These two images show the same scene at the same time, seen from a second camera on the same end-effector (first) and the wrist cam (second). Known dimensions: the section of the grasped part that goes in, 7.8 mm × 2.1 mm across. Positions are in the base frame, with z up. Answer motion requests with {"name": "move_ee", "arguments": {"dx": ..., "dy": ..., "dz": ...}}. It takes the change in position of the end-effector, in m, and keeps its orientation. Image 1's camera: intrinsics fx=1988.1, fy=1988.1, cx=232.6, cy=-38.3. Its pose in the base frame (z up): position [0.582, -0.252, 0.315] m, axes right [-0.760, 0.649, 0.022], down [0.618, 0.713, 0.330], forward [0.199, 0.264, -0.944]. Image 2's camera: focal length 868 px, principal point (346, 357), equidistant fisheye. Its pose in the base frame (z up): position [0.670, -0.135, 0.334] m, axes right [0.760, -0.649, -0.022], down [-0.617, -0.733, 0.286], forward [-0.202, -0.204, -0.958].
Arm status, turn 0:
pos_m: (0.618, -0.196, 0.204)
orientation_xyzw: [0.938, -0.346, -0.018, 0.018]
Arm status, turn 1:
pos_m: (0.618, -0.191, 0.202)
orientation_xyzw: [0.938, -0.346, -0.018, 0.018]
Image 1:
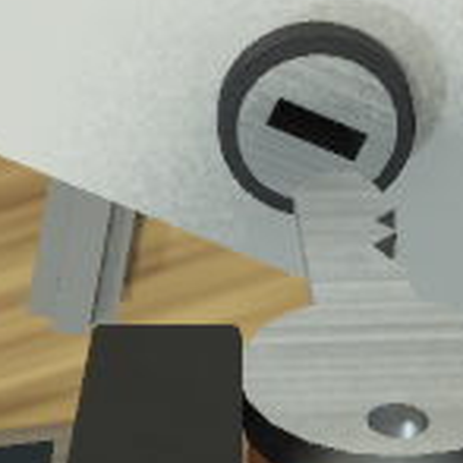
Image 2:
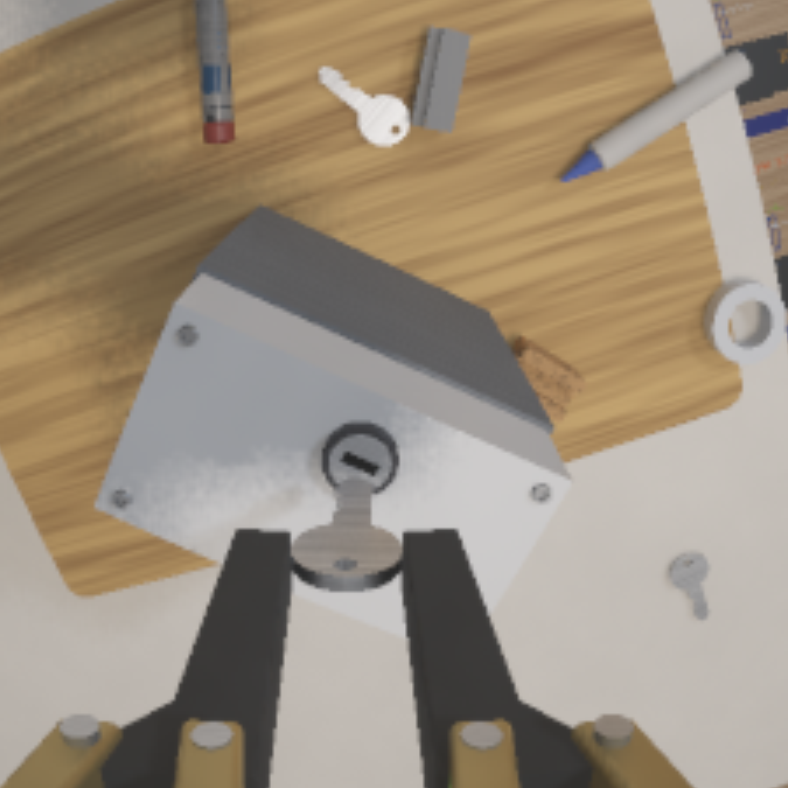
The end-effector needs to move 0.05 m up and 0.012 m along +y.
{"name": "move_ee", "arguments": {"dx": 0.000, "dy": 0.012, "dz": 0.050}}
